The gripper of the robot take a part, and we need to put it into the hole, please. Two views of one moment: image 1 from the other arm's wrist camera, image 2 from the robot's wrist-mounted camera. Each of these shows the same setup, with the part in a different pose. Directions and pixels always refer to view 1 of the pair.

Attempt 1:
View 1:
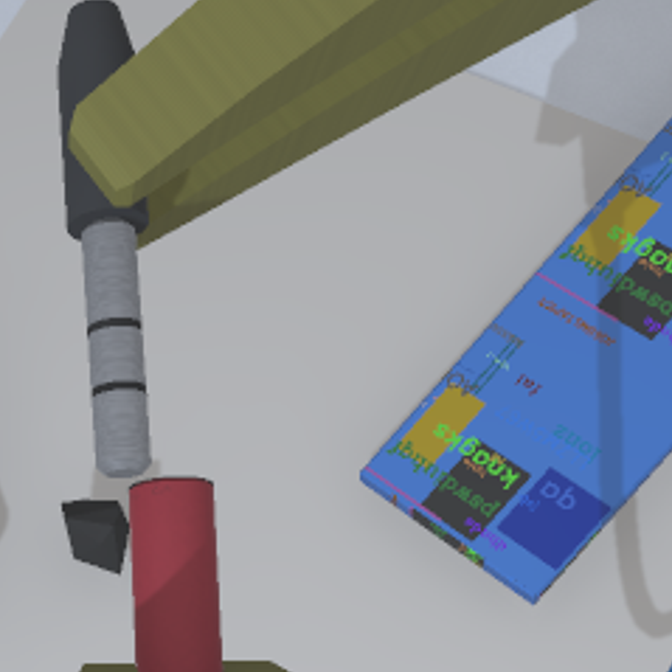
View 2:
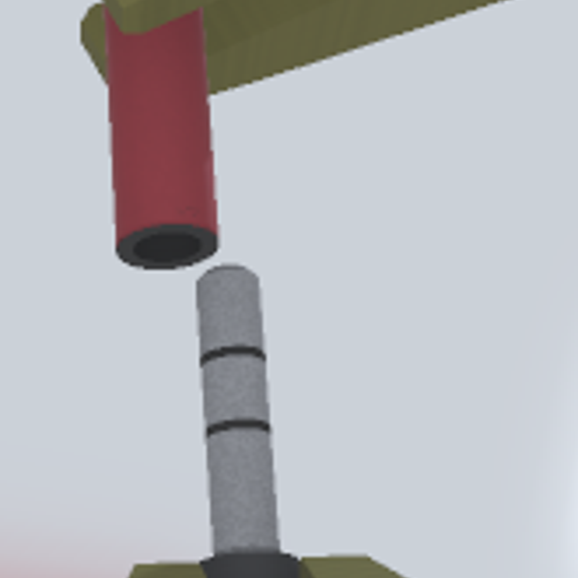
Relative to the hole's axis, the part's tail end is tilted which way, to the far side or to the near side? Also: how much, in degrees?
0°
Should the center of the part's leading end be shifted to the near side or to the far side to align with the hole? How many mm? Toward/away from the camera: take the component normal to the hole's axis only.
far side, 7 mm
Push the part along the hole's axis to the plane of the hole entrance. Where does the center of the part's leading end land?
(124, 475)

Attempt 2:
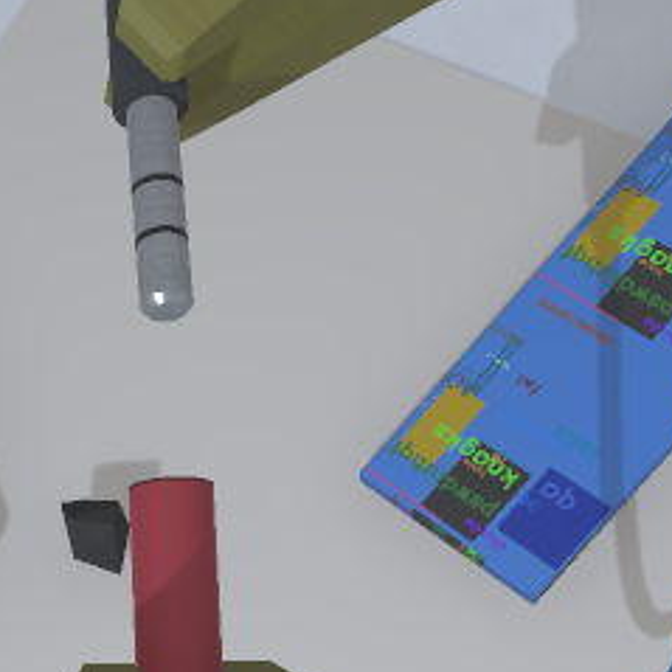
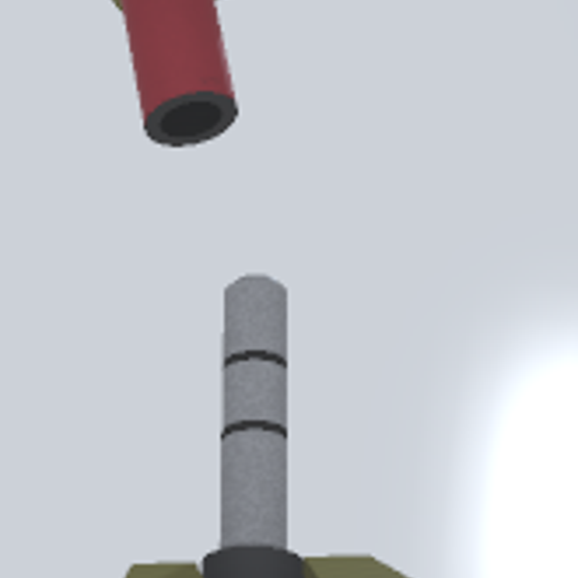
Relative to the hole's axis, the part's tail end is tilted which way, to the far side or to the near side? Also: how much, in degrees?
far side, 11°
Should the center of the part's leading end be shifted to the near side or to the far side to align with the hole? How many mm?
far side, 3 mm
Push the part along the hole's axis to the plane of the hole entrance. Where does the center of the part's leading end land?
(175, 480)

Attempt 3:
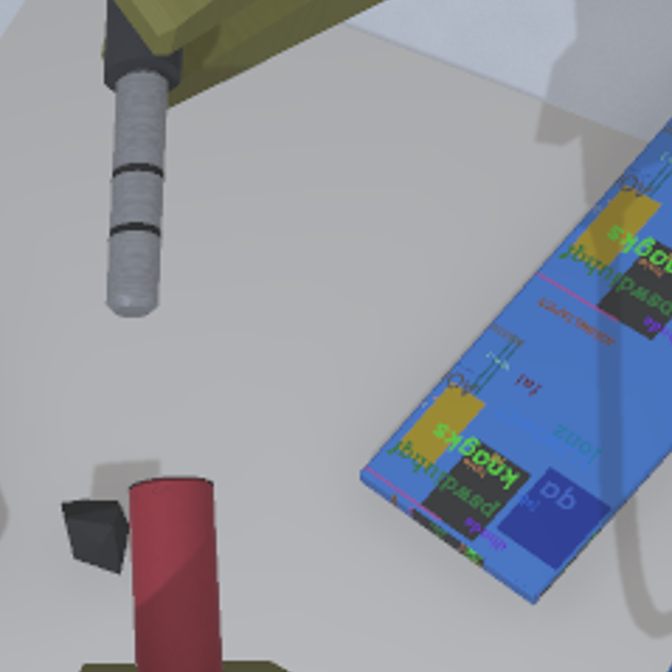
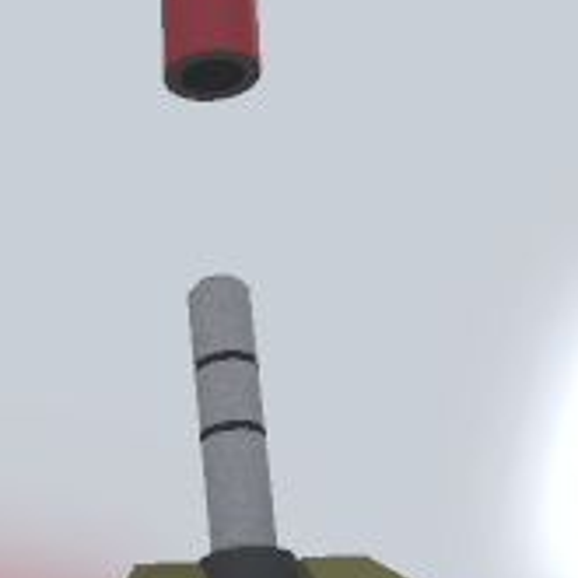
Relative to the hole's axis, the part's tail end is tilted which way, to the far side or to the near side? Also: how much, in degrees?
near side, 1°
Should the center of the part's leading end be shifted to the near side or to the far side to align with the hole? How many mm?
far side, 1 mm
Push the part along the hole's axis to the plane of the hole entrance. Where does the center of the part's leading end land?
(139, 487)
